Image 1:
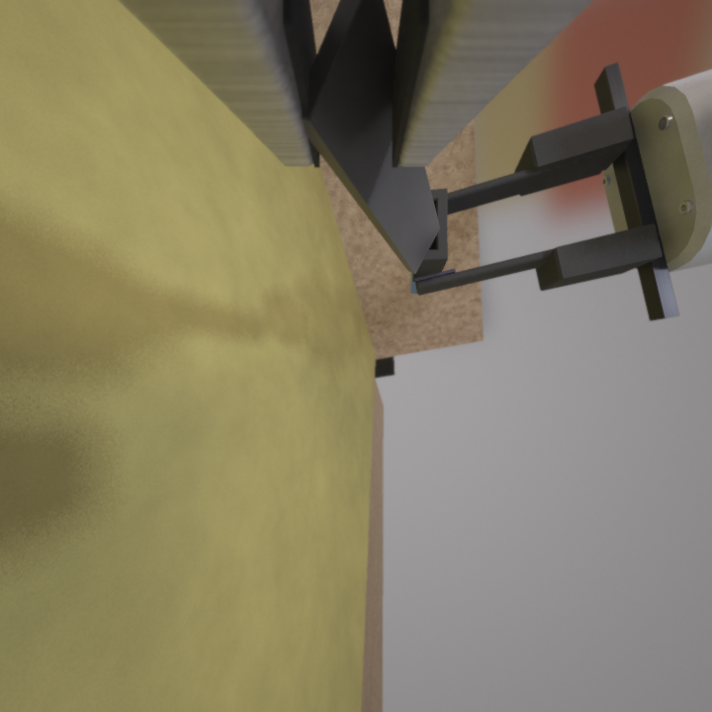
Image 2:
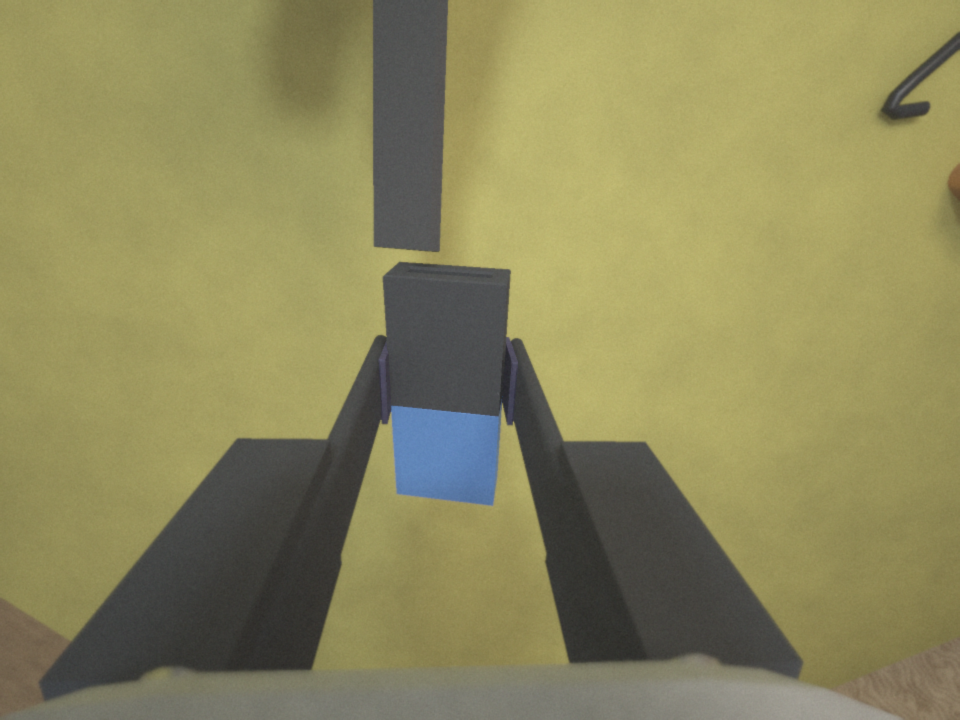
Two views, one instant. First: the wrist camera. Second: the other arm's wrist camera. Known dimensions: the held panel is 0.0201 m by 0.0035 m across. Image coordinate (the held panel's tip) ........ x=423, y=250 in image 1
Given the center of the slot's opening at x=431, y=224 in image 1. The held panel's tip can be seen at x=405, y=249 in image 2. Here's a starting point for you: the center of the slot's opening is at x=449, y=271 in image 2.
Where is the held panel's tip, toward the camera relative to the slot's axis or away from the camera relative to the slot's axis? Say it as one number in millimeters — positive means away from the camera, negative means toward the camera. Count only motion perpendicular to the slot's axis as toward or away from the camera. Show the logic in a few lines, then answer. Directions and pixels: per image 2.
Image 2: tip at x=405, y=249, slot at x=449, y=271
Image 1: tip at x=423, y=250, slot at x=431, y=224
Let g be the gap along the axis, d the offset away from image 2's camera, and s the offset to the right in image 2
s ≈ -10.8 mm
In image 2 it looks 5.4 mm out along the axis: 0.96 g + 0.28 d + 0.01 s = 5.4
In image 1 it looks -0.7 mm across the axis (right is positive): -0.89 d - 0.45 s = -0.7
Solving: g = 3.9 mm, d = 6.2 mm
Answer: 6.2
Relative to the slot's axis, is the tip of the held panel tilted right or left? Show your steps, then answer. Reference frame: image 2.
Tip at x=405, y=249
50 mm back along its center line: x=408, y=20
If it were straight, that would be at x=395, y=1
The difference has a component of 11.2 px right
At about 4.76 px/mm, that's 11.2 / 4.76 = 2.4 mm
Its rear end leans asin(2.4 / 50) = 3° that way, so its tip points left
Answer: left
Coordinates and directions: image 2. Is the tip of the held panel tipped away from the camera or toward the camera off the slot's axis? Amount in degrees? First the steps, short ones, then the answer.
If it were straight, the held panel would be seen about 77° from end-on
It's seen about 88° from end-on
Its rear end leans 88 - 77 = 11° away from the camera, so its tip points toward the camera
Answer: 11° toward
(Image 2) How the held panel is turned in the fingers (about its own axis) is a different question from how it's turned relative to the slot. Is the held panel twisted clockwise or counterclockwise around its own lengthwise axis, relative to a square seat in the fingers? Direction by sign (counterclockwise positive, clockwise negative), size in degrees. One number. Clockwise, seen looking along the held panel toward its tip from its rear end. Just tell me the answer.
-30
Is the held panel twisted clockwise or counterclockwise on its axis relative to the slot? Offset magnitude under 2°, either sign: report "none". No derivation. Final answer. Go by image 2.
clockwise
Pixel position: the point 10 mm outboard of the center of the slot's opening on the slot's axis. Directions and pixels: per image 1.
x=434, y=213
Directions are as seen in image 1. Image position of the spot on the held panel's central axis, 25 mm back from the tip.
x=413, y=226
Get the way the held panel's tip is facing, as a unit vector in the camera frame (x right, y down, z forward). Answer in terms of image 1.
[0.35, 0.00, 0.94]
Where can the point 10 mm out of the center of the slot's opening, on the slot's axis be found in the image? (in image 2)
x=449, y=230
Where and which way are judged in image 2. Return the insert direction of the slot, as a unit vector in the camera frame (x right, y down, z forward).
[-0.03, 0.89, 0.45]
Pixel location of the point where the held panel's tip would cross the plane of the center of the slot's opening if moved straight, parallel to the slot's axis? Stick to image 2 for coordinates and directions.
x=405, y=264
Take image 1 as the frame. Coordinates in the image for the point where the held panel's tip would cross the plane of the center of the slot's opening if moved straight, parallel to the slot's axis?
x=423, y=253
